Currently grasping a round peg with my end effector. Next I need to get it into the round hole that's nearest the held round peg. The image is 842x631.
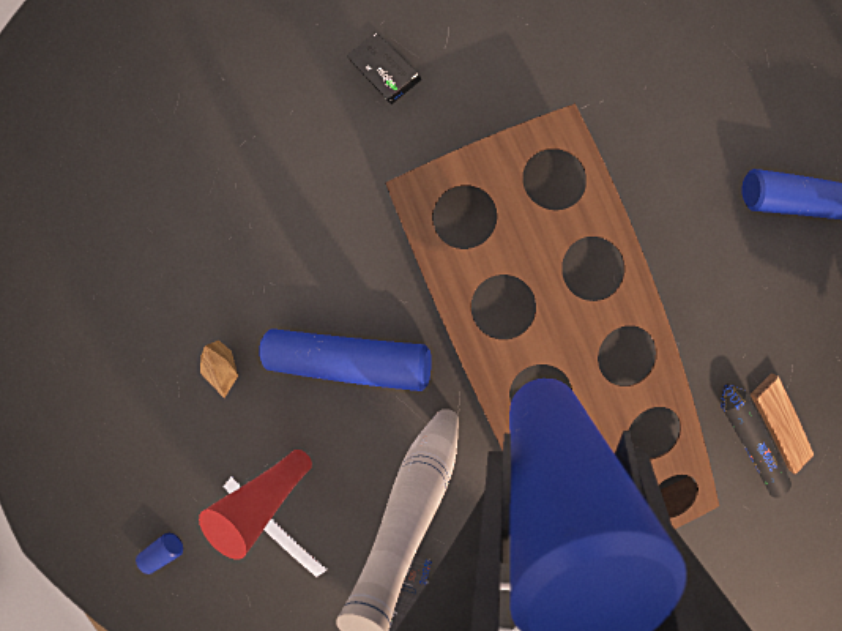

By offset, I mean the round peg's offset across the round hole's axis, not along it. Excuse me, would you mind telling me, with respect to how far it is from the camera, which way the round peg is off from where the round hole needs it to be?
Too near the camera
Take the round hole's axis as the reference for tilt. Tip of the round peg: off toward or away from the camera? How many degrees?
Away, 4°
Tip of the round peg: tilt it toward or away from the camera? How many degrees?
Toward, 4°
